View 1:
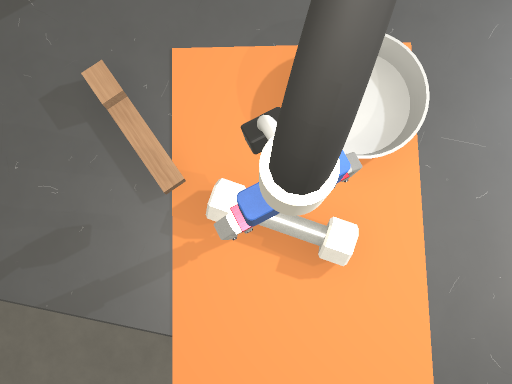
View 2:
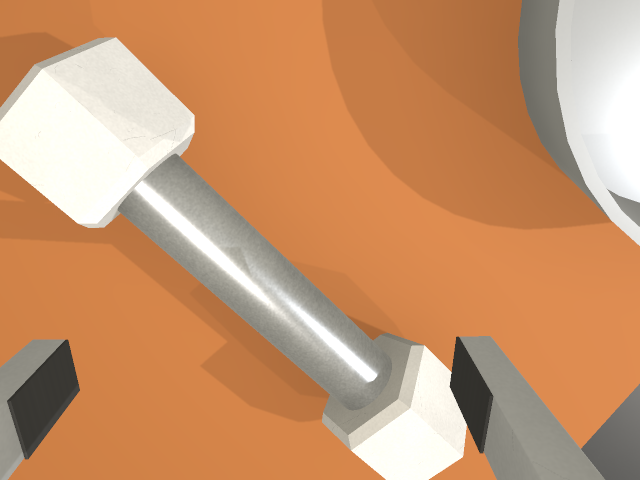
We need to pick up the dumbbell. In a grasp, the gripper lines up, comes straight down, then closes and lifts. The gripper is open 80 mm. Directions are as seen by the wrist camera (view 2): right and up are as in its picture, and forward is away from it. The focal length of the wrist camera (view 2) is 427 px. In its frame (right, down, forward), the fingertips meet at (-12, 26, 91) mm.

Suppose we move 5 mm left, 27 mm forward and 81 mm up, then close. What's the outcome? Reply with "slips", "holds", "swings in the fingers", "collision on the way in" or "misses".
collision on the way in

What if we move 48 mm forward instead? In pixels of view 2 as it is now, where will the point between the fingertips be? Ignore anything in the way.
(284, 320)
